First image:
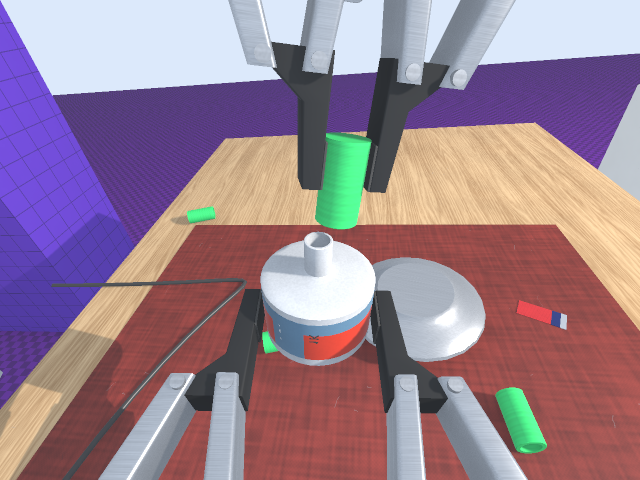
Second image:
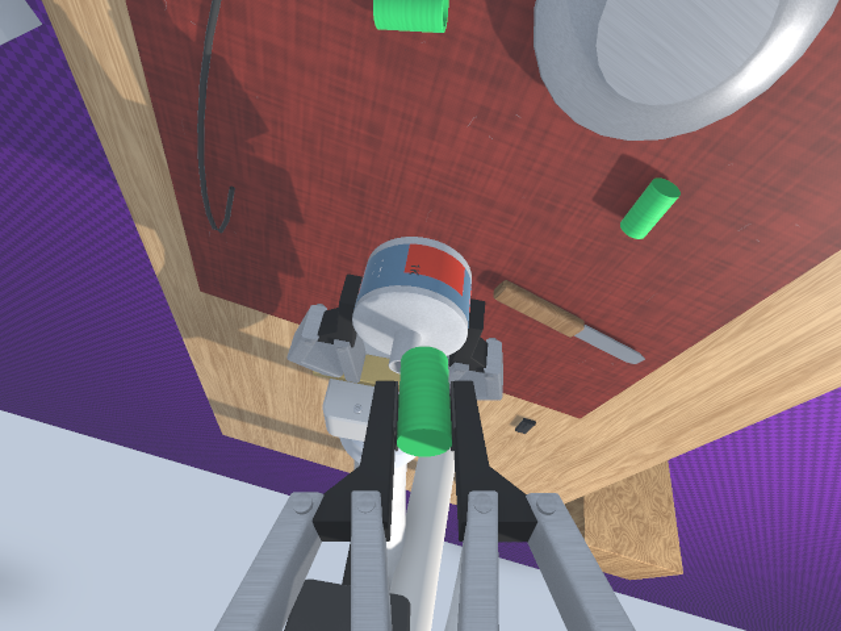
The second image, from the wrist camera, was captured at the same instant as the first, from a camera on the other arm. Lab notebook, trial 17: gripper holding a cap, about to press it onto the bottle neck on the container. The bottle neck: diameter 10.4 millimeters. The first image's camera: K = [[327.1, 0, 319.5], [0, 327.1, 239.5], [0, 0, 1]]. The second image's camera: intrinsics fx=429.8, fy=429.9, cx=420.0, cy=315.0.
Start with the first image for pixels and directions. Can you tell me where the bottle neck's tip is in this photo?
(318, 240)
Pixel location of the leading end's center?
(335, 220)
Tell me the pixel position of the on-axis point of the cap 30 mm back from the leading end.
(347, 139)
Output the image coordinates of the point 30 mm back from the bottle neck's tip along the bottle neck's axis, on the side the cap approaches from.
(319, 161)
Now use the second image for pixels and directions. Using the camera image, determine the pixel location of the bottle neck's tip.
(402, 367)
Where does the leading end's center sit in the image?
(424, 361)
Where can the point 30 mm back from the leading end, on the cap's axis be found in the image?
(424, 441)
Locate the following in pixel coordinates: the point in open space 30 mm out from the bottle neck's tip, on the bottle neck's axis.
(388, 449)
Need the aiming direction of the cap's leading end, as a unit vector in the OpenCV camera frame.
[0.01, -0.70, 0.71]
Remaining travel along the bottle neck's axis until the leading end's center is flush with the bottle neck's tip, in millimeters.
1.7 mm
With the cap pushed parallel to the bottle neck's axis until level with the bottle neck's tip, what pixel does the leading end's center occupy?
(424, 357)
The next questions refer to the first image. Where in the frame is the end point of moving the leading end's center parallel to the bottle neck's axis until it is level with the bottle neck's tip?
(335, 223)
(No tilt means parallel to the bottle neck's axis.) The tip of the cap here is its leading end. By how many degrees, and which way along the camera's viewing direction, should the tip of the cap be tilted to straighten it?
10° away from the camera
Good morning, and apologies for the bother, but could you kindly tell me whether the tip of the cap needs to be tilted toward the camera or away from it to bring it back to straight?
Away
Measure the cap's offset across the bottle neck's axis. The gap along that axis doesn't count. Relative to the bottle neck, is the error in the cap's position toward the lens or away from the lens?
Away from the lens
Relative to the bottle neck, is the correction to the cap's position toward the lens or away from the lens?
Toward the lens
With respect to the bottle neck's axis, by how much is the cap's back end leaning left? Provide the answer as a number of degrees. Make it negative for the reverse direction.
-5
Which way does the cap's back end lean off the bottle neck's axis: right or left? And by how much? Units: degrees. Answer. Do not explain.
Right, 5°
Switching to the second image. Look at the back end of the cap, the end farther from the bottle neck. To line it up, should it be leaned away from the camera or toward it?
Away
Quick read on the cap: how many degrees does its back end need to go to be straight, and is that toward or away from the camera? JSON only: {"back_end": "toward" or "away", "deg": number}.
{"back_end": "away", "deg": 10}
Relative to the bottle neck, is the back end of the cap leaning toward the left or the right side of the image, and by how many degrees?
Toward the right side, 6 degrees
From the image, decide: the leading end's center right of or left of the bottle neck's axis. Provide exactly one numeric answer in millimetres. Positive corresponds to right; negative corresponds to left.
7.1
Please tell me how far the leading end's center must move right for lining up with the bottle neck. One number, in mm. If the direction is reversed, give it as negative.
-7.1
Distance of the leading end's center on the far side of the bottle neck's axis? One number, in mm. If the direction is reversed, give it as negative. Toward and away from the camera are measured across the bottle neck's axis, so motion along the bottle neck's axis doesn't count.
-9.8
